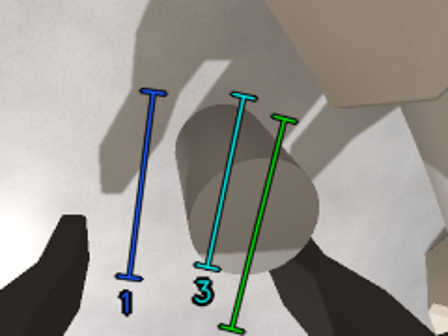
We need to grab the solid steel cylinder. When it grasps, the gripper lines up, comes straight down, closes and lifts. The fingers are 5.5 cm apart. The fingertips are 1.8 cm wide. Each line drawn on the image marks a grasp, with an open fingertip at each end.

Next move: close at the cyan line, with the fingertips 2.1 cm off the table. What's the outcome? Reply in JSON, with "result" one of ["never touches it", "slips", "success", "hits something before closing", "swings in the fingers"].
{"result": "success"}
